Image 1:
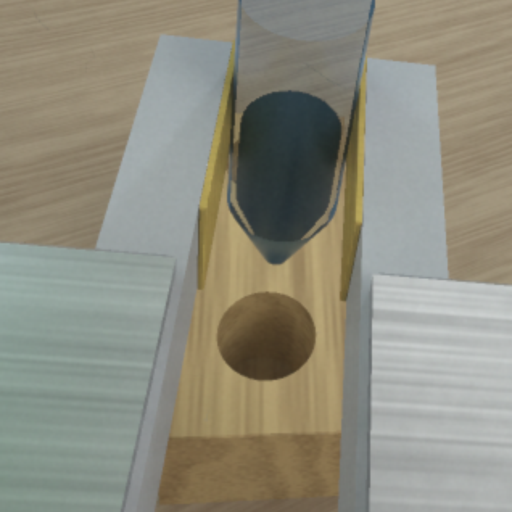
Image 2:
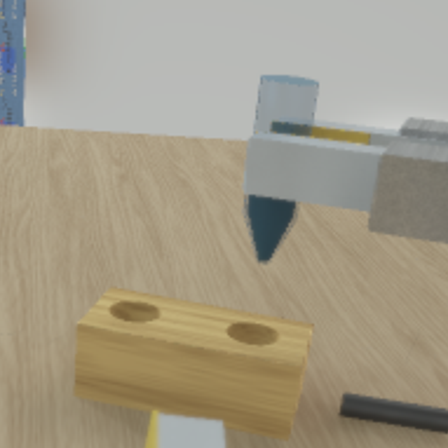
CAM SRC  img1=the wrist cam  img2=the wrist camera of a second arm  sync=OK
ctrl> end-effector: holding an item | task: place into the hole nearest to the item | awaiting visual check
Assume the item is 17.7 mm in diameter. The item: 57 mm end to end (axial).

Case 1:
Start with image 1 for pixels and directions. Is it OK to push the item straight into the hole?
Yes. It's lined up and straight, so slide it straight in.
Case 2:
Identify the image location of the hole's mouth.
(266, 334)
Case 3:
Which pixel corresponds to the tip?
(276, 254)
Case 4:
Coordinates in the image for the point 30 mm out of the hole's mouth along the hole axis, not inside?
(277, 242)
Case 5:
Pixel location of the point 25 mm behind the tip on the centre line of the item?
(287, 159)
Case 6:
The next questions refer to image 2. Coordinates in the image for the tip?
(263, 262)
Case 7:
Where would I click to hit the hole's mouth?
(253, 333)
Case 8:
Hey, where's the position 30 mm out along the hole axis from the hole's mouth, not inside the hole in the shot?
(265, 251)
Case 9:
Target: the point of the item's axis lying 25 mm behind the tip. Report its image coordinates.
(274, 187)
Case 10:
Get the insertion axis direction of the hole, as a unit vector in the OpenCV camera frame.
[-0.09, 0.86, 0.50]
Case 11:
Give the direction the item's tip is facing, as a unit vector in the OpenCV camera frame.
[-0.09, 0.86, 0.50]
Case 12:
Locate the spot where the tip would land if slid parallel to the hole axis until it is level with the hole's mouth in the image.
(252, 333)
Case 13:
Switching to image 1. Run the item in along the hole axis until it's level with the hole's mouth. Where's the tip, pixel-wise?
(267, 333)
